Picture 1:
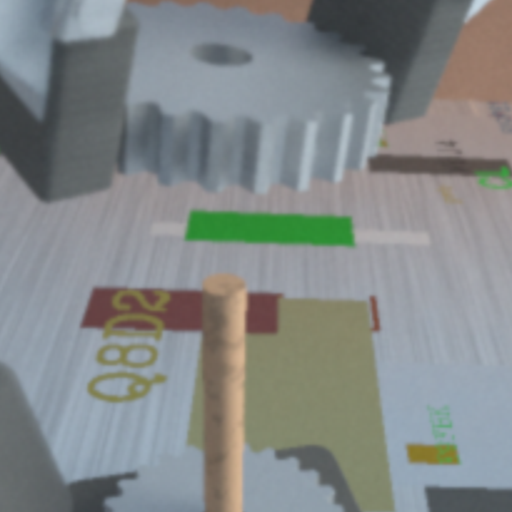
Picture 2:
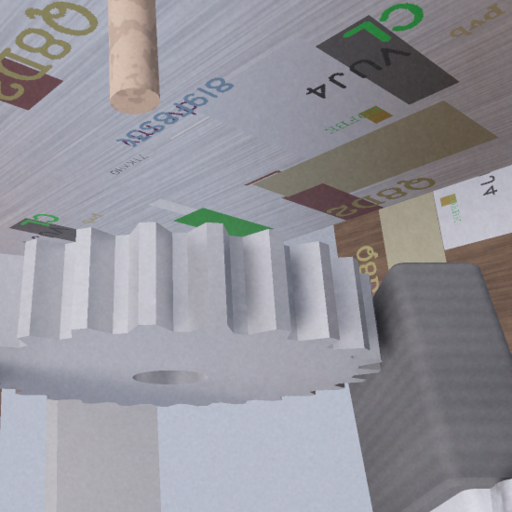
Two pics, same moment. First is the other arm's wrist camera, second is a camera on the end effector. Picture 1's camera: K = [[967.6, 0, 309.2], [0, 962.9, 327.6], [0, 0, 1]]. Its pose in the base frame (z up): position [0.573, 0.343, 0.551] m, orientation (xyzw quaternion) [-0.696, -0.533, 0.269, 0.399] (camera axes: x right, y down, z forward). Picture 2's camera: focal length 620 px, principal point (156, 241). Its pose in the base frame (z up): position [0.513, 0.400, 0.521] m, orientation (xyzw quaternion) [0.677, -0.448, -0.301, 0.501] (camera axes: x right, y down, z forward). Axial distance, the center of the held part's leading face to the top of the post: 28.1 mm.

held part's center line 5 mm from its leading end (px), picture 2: (169, 344)
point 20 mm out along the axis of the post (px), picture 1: (224, 163)
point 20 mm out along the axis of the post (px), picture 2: (139, 242)
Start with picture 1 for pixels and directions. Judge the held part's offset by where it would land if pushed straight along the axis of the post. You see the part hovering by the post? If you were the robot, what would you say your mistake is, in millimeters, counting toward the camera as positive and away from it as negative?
+4 mm
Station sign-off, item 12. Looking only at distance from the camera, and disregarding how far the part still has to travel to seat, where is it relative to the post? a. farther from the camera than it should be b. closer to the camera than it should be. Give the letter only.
b
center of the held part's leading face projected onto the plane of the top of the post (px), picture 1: (215, 296)
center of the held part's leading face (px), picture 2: (169, 301)
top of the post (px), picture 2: (135, 101)
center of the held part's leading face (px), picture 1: (215, 118)
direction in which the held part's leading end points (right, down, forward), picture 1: [-0.13, 0.82, 0.56]
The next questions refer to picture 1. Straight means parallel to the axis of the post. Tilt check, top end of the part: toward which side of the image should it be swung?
Left
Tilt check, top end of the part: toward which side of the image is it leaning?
Right
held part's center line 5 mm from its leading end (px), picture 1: (218, 82)
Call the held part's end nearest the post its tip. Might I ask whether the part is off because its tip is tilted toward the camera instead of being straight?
No
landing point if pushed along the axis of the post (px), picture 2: (159, 91)
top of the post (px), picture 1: (223, 284)
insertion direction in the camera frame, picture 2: [-0.04, -0.95, 0.32]
